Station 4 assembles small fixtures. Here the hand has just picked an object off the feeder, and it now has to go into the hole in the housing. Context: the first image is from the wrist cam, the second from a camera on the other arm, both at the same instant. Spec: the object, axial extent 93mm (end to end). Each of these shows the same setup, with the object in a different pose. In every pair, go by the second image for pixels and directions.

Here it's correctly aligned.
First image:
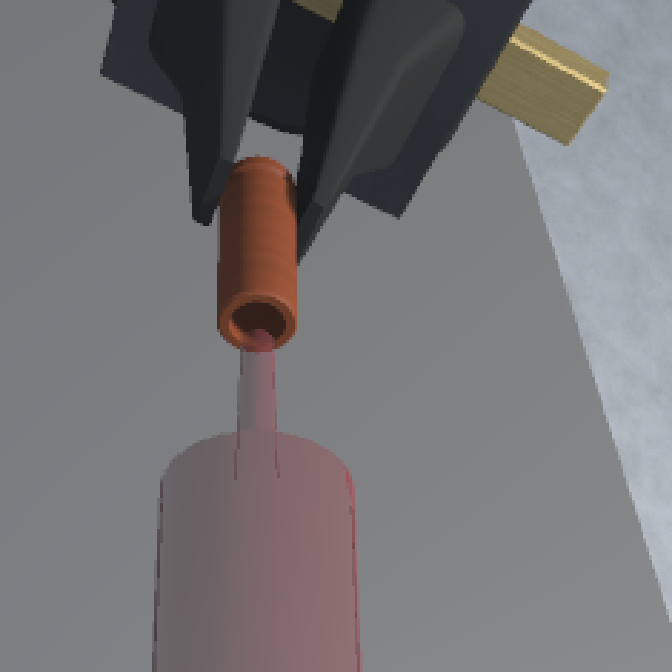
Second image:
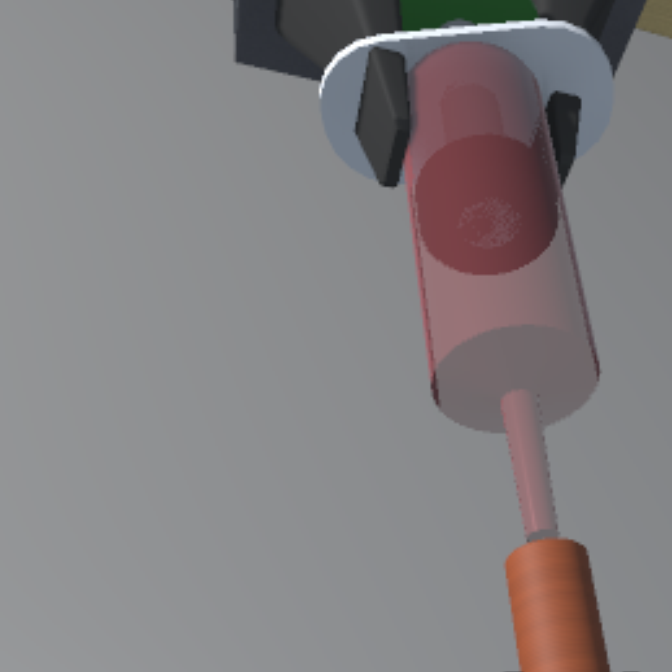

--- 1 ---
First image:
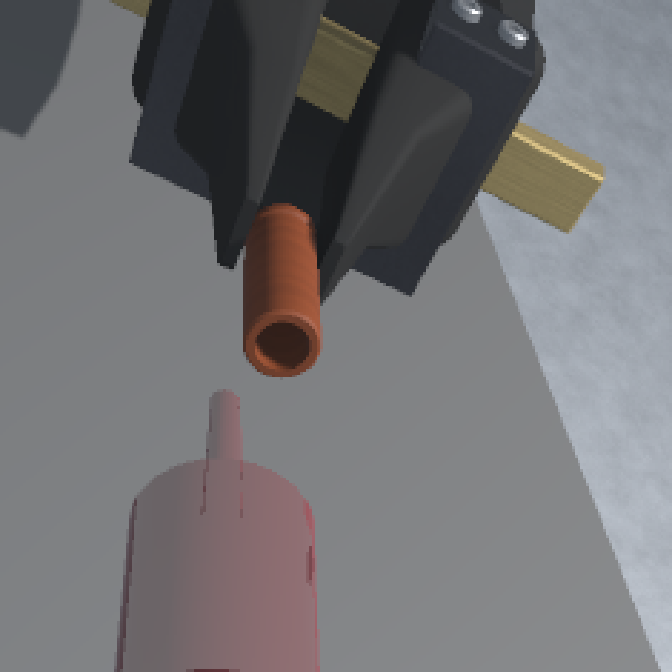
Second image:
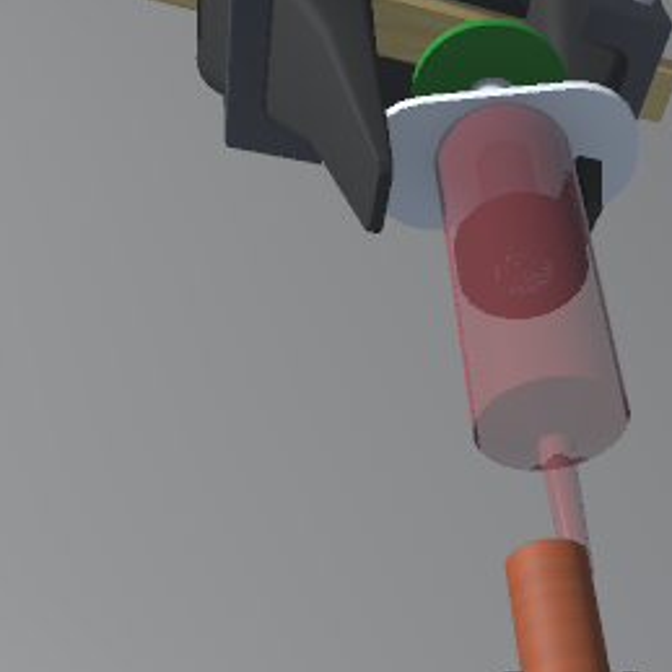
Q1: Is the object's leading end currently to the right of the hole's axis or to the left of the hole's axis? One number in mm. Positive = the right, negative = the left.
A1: 4
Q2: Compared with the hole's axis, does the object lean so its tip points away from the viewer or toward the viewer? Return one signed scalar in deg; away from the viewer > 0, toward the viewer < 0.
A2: 0
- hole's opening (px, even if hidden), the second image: (546, 557)
